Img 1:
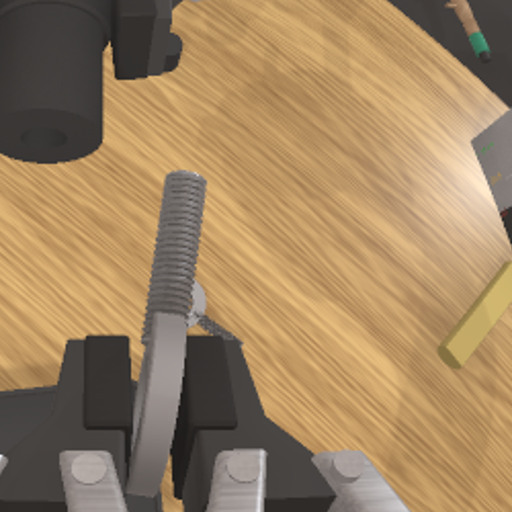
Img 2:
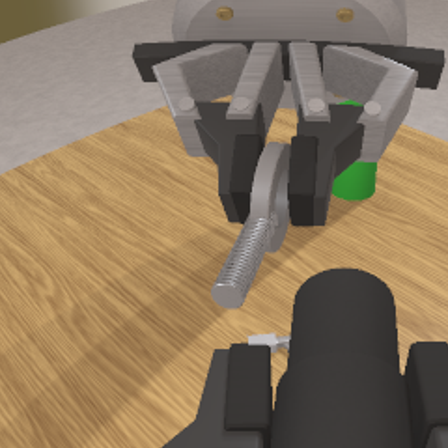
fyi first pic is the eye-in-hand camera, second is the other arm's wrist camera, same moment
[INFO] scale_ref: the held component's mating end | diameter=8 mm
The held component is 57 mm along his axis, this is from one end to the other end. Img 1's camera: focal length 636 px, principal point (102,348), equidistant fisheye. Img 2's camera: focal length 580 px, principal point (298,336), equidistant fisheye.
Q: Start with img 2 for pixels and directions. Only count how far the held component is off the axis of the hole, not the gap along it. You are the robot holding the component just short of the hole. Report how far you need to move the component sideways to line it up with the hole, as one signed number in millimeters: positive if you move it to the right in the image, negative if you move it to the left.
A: +25 mm

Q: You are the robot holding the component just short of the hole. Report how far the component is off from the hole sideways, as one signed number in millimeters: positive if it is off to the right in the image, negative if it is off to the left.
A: -25 mm

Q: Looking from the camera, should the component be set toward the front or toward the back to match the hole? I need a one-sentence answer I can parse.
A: It should be set toward the front.

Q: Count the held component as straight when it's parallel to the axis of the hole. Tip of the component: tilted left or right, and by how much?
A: Left by 9°

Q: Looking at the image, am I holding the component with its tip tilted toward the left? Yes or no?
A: Yes

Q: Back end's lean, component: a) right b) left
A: a

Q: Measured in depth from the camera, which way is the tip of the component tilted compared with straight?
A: Away from the camera

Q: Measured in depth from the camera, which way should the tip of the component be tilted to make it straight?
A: Toward the camera
